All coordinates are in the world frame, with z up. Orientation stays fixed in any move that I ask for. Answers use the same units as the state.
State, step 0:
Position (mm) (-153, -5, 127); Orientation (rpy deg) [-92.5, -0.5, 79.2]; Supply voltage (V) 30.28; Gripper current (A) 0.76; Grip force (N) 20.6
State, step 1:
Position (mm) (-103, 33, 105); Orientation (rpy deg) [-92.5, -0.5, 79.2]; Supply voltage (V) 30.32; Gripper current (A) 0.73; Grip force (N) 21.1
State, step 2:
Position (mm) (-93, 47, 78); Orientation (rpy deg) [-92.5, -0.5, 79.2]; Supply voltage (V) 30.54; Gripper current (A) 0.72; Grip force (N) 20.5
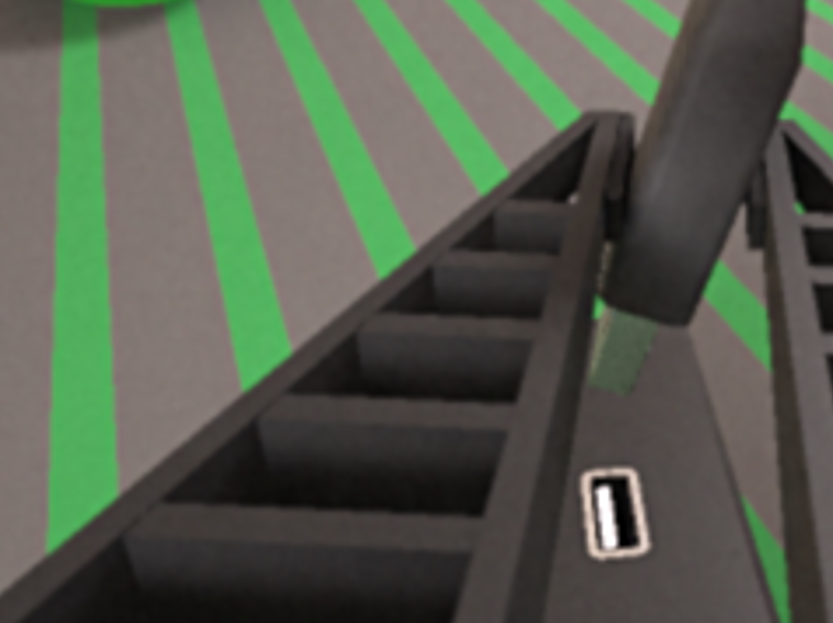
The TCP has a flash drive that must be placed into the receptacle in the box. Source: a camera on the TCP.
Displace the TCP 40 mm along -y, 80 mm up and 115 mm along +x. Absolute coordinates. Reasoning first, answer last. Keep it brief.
Now at (-93, 47, 78)
Move by (115, -40, 80)
x: -93 + 115 = 22
y: 47 - 40 = 7
z: 78 + 80 = 158
Answer: (22, 7, 158)
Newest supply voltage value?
30.54 V
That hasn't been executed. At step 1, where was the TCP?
(-103, 33, 105)
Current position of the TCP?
(-93, 47, 78)
